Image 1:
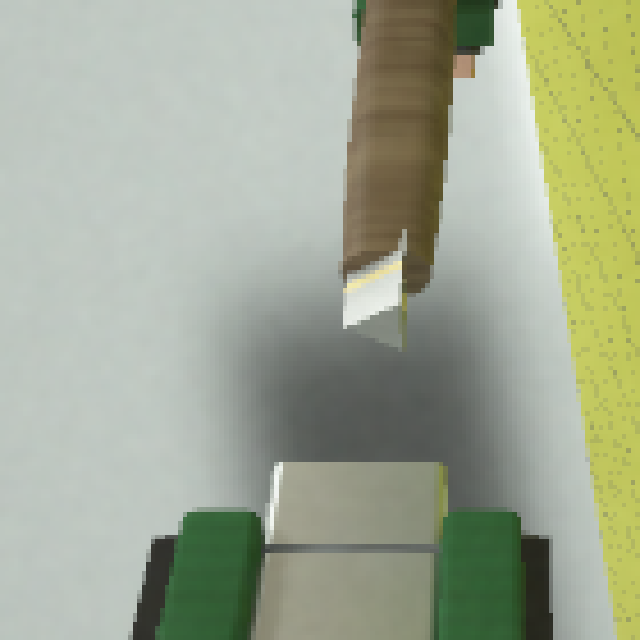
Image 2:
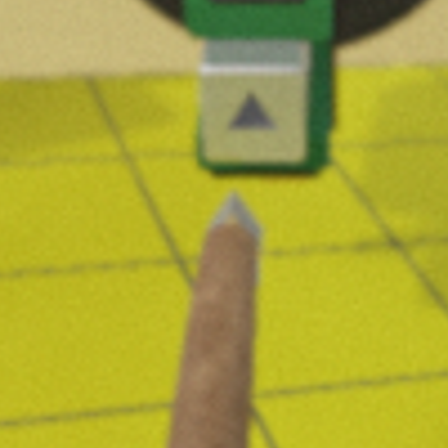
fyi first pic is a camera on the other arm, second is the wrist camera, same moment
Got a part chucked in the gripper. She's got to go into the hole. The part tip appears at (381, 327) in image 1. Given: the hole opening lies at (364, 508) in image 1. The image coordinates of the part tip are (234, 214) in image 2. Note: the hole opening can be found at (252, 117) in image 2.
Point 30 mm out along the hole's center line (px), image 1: (387, 262)
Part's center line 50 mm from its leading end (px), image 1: (408, 29)
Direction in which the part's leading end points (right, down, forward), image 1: [0.00, 0.64, -0.77]
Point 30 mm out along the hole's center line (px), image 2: (236, 268)
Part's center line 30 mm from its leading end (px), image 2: (214, 400)
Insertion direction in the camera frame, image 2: [0.02, -0.63, 0.78]
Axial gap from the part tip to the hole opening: 20.1 mm
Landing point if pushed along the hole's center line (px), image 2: (245, 118)
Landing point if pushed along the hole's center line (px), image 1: (365, 502)
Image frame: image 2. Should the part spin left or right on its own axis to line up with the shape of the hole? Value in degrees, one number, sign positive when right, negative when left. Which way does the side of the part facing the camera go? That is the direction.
-1
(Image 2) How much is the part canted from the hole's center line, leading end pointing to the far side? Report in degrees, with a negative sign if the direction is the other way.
0
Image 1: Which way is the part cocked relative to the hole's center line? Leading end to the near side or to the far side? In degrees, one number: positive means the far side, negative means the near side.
0
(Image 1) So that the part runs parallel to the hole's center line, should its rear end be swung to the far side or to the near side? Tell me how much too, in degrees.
0°
